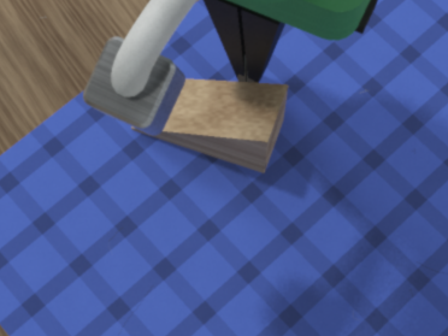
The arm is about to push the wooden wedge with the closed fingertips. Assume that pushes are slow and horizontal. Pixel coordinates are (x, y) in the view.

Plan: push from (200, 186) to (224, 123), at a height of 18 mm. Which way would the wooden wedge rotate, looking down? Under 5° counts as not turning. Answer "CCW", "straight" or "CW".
straight
